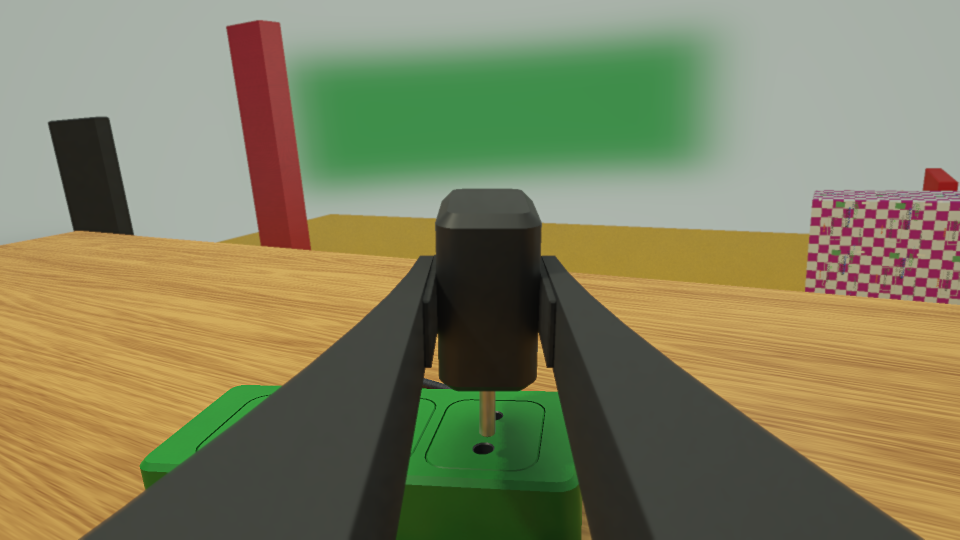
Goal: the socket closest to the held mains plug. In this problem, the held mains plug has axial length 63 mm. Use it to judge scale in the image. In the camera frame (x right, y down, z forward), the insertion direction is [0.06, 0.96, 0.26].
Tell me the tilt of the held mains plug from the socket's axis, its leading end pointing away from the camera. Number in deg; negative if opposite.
3
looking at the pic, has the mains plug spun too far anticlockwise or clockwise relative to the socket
anticlockwise
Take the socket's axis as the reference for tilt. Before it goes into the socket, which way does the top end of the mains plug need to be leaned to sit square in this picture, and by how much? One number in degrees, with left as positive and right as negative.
3°
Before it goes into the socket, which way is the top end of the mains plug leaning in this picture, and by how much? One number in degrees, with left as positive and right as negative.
-3°
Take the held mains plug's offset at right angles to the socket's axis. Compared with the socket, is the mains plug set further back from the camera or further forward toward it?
Further forward
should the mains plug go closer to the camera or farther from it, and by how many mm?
farther from the camera, 5 mm
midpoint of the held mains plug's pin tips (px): (486,415)
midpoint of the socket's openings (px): (488,431)
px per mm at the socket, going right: 3.3
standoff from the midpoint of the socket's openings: 8 mm
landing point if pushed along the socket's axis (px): (488,439)
